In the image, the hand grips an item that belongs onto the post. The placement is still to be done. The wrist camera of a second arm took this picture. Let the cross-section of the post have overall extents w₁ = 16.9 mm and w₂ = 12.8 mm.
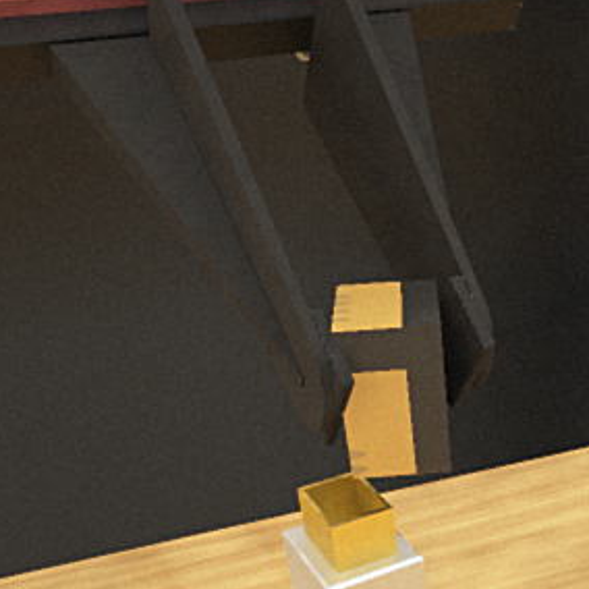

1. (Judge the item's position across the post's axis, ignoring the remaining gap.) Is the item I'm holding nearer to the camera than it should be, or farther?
It's farther than it should be.
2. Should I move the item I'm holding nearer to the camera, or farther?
I should move it nearer.
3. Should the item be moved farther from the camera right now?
No
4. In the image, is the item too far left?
No
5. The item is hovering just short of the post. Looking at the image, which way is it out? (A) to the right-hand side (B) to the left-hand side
A
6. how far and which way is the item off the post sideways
12.2 mm right
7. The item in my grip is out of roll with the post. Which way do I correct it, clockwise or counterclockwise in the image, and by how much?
Counterclockwise, by 26°.
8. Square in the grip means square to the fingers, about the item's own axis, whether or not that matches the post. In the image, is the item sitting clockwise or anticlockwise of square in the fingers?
clockwise
